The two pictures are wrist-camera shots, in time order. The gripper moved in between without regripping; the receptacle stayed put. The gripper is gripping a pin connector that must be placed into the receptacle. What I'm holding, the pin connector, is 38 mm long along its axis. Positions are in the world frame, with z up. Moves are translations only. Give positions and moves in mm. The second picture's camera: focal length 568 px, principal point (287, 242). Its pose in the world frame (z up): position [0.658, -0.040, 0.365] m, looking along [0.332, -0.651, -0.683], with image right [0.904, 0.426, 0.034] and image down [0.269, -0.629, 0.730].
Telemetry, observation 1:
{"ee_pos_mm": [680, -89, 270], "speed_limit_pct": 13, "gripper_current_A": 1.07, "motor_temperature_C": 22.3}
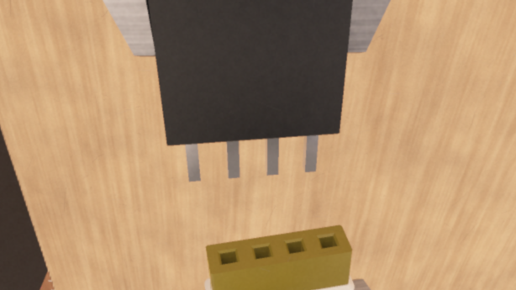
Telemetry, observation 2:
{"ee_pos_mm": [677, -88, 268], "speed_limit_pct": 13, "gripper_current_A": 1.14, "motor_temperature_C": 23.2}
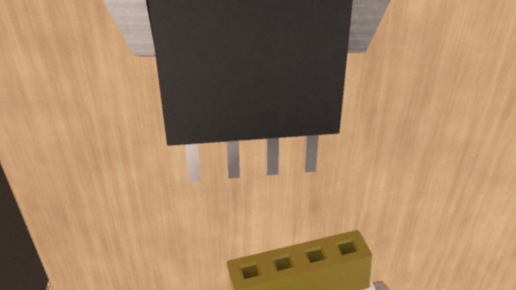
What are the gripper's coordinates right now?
[677, -88, 268]
